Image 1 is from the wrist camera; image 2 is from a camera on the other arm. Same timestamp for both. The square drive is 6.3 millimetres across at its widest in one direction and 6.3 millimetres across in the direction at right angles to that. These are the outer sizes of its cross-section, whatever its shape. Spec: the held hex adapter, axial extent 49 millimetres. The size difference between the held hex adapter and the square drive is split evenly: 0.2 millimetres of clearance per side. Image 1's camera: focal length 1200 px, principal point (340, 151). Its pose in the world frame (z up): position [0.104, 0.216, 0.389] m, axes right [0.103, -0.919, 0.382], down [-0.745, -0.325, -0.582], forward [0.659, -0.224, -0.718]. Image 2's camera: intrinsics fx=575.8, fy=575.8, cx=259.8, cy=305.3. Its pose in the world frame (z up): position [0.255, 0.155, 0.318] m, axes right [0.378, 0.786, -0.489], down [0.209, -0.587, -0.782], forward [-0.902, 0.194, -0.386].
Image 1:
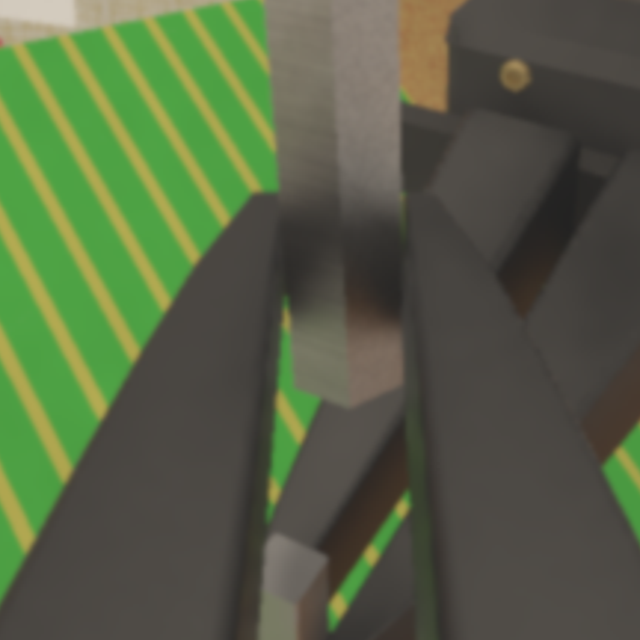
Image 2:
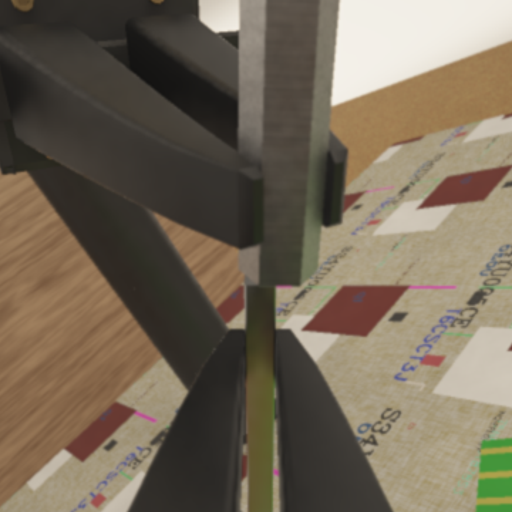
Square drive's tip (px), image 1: (284, 568)
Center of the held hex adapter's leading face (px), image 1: (347, 366)
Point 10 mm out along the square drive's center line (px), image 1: (280, 498)
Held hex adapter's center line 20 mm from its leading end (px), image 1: (340, 210)
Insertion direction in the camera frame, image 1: [0.02, 0.84, 0.54]
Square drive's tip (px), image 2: (260, 277)
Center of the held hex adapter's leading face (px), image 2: (277, 271)
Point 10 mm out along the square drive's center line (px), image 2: (260, 231)
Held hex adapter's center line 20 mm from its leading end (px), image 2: (283, 148)
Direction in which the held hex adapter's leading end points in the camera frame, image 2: [-0.02, 0.86, 0.50]
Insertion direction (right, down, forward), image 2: [0.00, 0.87, 0.50]
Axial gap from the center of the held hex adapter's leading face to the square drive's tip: 10 mm
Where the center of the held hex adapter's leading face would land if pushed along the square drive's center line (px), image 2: (277, 325)
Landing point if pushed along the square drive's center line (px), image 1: (349, 437)

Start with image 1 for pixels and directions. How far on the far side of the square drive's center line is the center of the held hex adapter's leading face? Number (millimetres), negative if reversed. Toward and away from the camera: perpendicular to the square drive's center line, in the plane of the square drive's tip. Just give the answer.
17

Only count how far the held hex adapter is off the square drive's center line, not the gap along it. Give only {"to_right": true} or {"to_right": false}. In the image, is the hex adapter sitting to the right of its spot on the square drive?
{"to_right": true}

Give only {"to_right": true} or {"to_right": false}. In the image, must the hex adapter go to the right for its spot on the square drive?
{"to_right": false}

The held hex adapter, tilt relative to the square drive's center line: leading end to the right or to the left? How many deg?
Right, 1 deg
